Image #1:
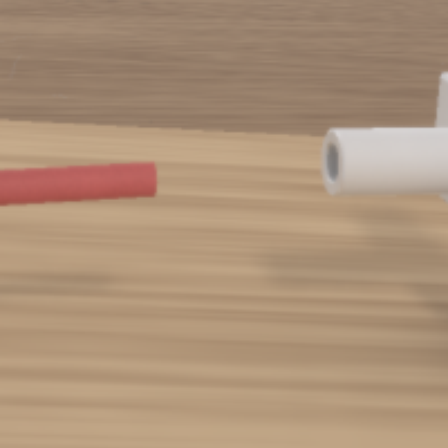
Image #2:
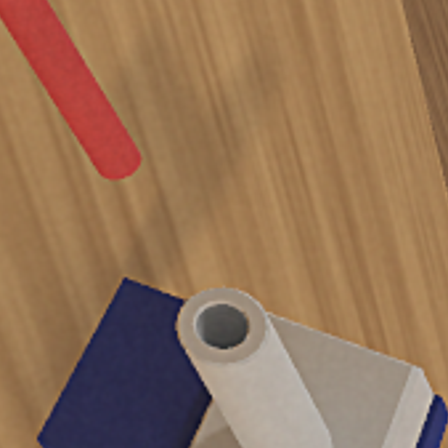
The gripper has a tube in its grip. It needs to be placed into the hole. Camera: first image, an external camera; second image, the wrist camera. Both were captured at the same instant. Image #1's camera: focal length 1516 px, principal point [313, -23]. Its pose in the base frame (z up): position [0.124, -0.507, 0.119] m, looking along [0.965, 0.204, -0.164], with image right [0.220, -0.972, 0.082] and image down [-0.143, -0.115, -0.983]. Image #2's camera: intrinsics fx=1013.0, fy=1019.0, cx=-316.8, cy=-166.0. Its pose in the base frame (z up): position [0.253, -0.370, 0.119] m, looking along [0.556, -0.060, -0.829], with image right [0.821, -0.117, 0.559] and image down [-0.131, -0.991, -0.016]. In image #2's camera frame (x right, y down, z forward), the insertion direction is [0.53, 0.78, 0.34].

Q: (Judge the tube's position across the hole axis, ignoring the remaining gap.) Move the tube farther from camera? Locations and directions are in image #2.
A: No

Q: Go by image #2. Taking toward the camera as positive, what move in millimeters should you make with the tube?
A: 2 mm

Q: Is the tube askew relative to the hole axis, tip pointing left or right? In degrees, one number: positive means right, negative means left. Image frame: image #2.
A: +2

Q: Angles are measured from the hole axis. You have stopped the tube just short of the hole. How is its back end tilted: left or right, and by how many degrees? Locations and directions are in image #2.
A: Left, 2°

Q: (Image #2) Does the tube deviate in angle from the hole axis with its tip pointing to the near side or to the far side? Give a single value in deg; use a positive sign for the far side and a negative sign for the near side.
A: -1
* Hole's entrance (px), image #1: [331, 162]
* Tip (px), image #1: [153, 179]
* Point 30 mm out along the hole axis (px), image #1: [172, 165]
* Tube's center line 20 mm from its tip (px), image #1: [39, 185]
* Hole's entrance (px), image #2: [221, 324]
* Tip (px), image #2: [118, 161]
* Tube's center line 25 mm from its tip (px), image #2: [36, 29]
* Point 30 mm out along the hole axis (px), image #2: [143, 185]
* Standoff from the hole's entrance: 33 mm
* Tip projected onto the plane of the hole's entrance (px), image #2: [204, 314]
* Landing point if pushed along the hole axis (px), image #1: [329, 175]

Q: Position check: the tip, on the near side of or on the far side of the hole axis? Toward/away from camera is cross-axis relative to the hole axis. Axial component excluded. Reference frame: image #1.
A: Far side

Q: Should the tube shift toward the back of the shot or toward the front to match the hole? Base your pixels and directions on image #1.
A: Toward the front
